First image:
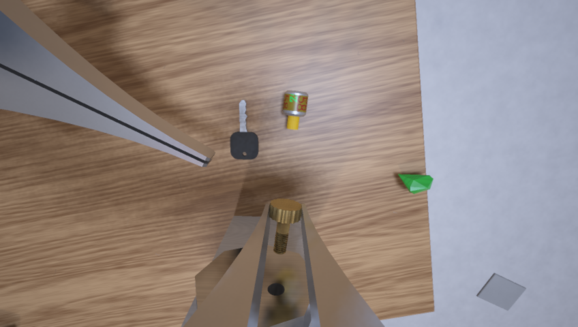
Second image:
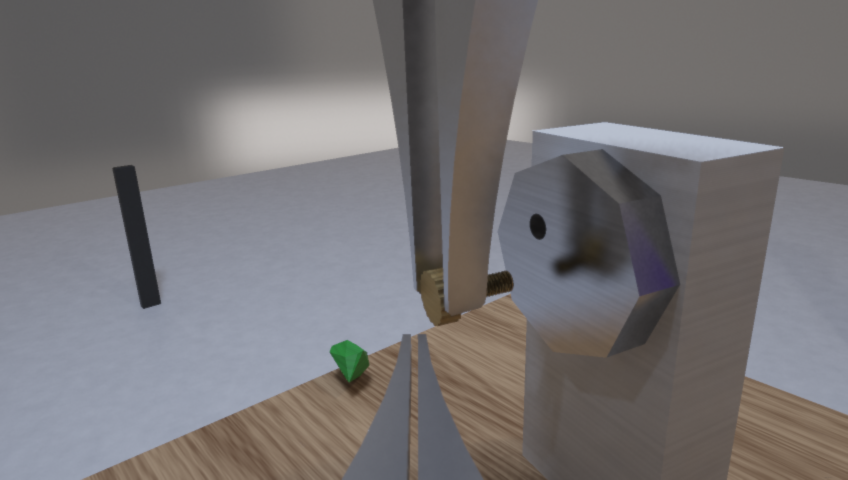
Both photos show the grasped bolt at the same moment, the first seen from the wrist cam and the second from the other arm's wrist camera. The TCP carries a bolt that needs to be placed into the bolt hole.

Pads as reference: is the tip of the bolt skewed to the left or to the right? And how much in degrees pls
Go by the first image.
8 deg left
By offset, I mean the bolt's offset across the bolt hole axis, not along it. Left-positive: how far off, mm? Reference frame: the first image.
-1 mm
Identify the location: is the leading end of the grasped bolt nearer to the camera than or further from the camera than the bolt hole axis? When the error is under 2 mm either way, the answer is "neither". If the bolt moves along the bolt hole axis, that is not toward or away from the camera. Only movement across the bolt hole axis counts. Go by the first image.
further
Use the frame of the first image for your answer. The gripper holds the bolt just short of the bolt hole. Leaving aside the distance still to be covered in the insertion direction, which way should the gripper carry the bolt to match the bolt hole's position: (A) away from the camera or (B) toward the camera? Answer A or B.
B
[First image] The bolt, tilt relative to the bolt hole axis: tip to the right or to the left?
left
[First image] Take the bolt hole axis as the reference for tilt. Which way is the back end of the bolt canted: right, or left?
It's canted right.
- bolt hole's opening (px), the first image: (276, 289)
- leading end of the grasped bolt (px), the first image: (279, 251)
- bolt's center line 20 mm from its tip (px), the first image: (284, 220)
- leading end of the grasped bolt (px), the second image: (508, 280)
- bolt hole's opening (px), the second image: (537, 226)
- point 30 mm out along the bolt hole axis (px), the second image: (465, 241)
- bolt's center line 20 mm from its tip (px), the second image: (457, 292)
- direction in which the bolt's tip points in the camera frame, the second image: [0.93, -0.18, 0.33]
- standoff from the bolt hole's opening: 0.011 m
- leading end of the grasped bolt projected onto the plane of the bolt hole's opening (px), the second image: (534, 274)
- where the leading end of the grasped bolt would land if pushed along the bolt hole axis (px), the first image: (278, 267)
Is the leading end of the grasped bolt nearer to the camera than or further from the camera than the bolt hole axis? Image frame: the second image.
further
